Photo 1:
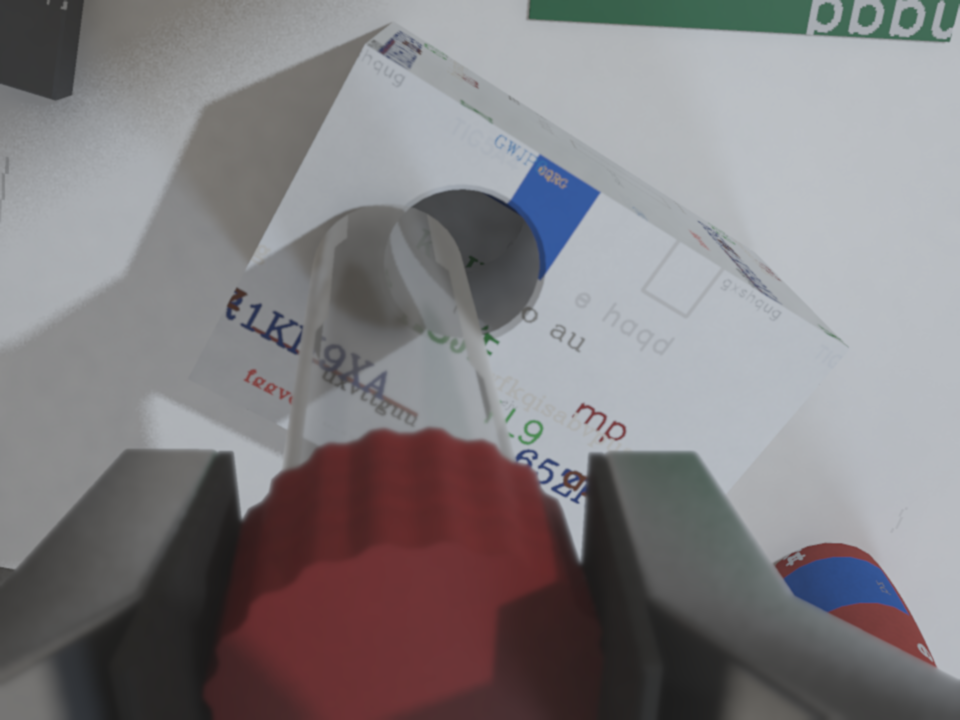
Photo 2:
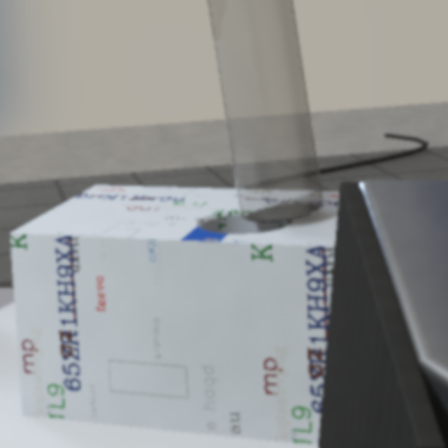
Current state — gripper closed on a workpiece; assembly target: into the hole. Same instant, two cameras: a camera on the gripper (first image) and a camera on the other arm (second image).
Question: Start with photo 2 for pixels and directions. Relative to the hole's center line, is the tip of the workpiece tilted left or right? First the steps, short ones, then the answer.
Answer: Tip at (282, 212)
50 mm back along its center line: (256, 41)
If it were straight, that would be at (275, 39)
The difference has a component of 19.6 px left
At about 3.53 px/mm, that's 19.6 / 3.53 = 5.6 mm
Its back end leans asin(5.6 / 50) = 6° that way, so its tip points right
Answer: right
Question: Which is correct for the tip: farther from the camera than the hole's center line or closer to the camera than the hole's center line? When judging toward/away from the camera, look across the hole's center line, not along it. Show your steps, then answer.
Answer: Photo 2: tip at (282, 212), hole at (244, 221)
Photo 1: tip at (388, 274), hole at (461, 268)
Let g be the gap along the axis, d the offset away from photo 2's camera, and s the offset to the right in photo 2
s ≈ 11.0 mm
In photo 2 it looks 2.3 mm out along the axis: 0.97 g + 0.25 d = 2.3
In photo 1 it looks 1.4 mm out along the axis: 0.31 g + 0.92 d - 0.25 s = 1.4
Solving: g = 1.3 mm, d = 4.1 mm
Answer: farther
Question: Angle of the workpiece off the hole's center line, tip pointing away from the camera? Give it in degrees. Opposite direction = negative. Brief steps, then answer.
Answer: If it were straight, the workpiece would be seen about 76° from end-on
It's seen about 77° from end-on
Its back end leans 77 - 76 = 1° farther from the camera, so its tip points closer to the camera
Answer: -1
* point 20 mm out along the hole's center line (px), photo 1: (460, 312)
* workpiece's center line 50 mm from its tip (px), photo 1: (398, 441)
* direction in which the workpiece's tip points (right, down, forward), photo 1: [-0.11, -0.46, 0.88]
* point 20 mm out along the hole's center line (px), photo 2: (241, 152)
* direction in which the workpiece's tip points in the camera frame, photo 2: [0.16, 0.98, 0.08]
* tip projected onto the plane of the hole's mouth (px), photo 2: (282, 217)
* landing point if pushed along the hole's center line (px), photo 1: (389, 272)
